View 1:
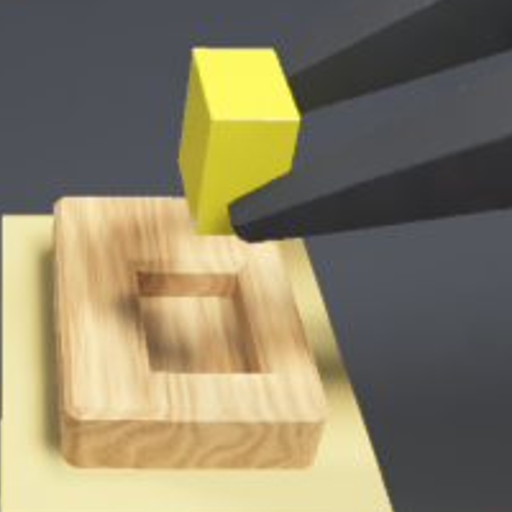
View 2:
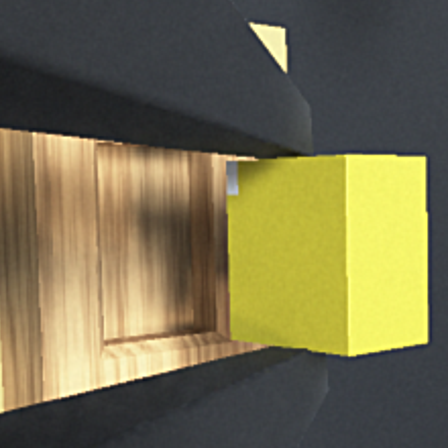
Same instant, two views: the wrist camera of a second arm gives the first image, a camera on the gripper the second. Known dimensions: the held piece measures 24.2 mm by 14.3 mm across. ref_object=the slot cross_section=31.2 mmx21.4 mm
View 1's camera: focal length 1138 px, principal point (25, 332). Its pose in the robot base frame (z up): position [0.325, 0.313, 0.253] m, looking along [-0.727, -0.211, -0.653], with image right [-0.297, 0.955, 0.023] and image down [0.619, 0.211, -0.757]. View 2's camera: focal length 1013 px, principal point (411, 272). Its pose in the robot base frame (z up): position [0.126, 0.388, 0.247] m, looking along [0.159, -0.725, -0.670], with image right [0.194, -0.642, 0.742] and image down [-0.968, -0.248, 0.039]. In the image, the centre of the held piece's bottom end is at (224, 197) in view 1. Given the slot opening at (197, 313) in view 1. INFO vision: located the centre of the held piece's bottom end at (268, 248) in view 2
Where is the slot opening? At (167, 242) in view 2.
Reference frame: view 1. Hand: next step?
It's lined up and straight, so slide it straight in.
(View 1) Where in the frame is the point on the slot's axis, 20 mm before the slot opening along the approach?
(210, 230)
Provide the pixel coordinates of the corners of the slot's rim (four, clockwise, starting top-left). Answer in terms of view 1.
(136, 264), (238, 265), (264, 367), (150, 366)
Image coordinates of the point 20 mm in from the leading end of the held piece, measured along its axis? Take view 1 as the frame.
(241, 100)
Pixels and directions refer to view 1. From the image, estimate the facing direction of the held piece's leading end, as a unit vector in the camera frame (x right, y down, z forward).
[-0.03, 0.76, 0.65]
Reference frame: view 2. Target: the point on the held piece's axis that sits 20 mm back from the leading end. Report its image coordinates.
(370, 252)
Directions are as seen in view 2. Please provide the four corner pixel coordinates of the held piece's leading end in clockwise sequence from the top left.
(225, 161), (305, 162), (308, 328), (230, 339)
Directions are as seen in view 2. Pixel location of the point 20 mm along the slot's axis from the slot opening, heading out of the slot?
(246, 244)
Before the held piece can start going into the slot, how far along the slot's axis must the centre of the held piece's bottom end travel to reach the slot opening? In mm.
27.2 mm
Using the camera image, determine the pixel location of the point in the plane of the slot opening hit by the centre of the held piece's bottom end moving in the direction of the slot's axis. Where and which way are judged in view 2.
(157, 244)
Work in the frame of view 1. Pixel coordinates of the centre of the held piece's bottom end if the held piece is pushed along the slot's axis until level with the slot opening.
(206, 312)
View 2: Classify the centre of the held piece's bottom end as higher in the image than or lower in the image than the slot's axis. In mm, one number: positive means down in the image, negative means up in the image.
+0.4
